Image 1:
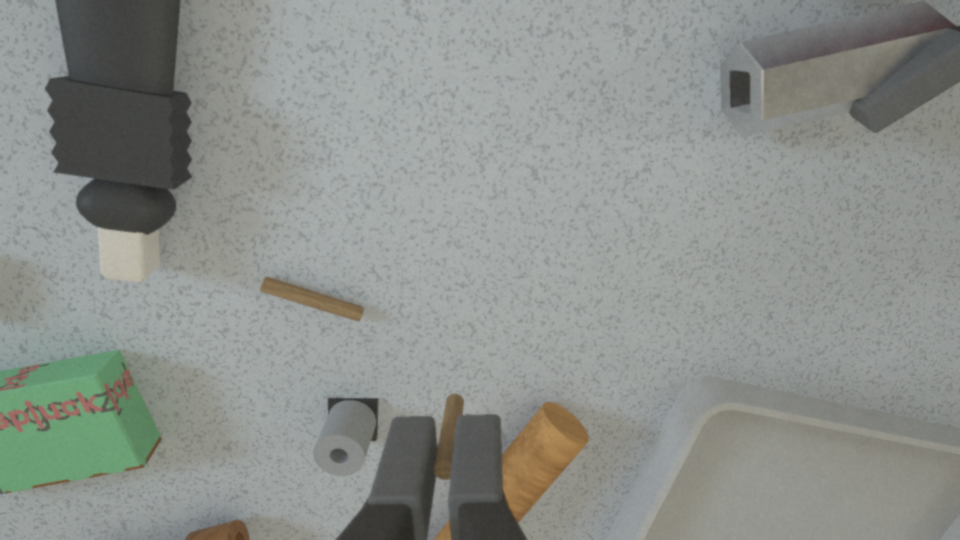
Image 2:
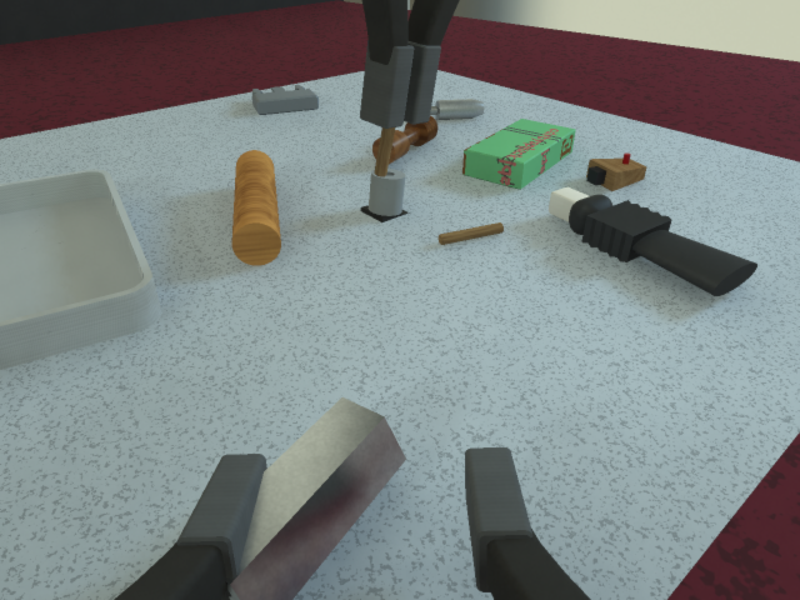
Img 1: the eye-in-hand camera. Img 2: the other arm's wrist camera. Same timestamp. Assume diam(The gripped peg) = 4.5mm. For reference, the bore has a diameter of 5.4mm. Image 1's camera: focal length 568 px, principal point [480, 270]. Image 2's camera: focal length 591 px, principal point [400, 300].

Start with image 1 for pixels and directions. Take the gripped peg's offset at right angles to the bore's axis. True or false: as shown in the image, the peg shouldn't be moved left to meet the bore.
False
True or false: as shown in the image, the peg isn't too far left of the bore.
True
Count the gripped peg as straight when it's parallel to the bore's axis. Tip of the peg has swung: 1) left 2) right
2
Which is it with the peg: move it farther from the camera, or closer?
Move it farther from the camera, 36.8 mm.
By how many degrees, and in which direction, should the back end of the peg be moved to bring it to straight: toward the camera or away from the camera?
6.5°, away from the camera
